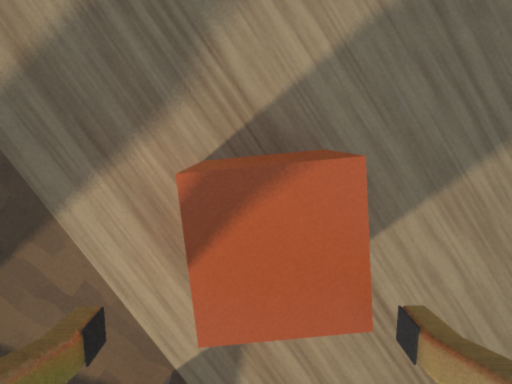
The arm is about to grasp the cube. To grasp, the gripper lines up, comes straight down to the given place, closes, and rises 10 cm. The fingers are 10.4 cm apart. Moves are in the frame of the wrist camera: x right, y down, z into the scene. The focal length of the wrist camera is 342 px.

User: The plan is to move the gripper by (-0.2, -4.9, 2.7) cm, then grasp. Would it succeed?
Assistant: Yes
